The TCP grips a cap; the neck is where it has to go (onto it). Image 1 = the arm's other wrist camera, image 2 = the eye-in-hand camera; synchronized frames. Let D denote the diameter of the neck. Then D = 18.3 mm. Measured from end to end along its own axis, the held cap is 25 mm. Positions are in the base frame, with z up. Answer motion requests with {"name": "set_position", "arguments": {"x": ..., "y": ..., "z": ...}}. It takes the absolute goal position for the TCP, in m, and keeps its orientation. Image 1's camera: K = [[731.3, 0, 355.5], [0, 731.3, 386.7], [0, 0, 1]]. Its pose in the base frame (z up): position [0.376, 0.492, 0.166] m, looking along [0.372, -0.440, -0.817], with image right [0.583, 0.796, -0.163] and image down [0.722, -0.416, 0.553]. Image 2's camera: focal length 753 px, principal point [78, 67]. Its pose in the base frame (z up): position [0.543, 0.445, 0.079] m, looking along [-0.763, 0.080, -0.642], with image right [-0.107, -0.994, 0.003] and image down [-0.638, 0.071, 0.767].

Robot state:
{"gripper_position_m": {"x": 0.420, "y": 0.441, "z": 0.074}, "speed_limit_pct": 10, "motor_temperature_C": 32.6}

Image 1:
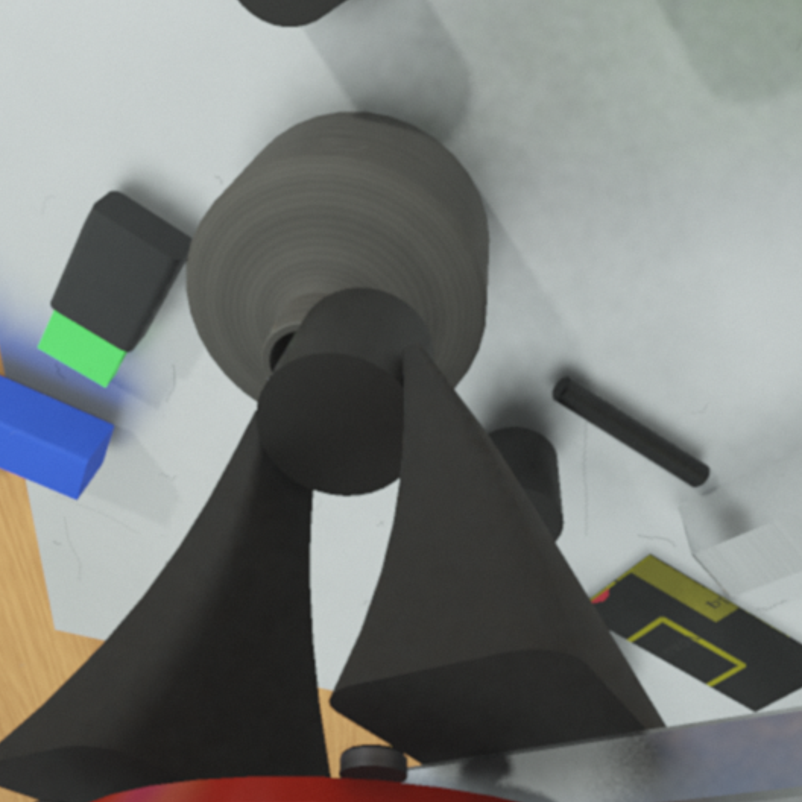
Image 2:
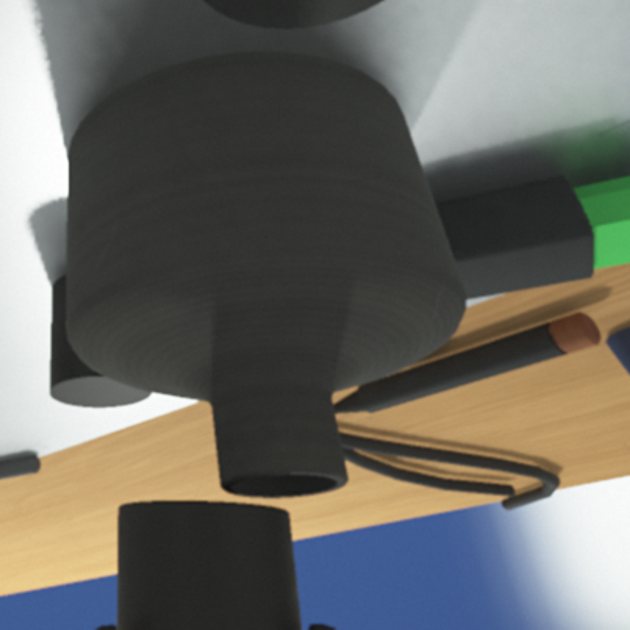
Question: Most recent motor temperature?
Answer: 32.6 C
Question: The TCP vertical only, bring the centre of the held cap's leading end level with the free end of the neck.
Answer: {"name": "set_position", "arguments": {"x": 0.420, "y": 0.441, "z": 0.071}}
